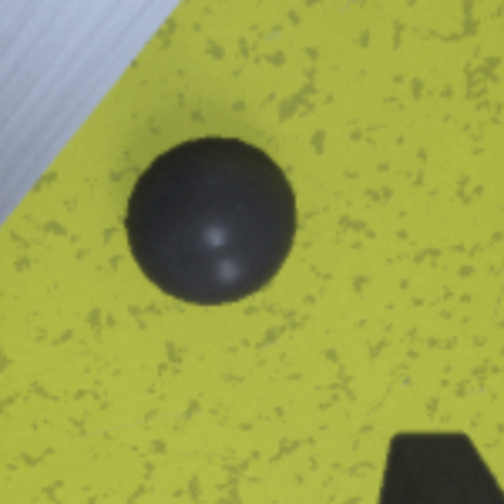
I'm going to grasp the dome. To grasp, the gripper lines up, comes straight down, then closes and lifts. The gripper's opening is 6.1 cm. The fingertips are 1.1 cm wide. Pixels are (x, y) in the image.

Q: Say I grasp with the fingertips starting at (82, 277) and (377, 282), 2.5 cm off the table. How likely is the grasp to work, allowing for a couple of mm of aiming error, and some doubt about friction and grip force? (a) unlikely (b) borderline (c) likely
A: a
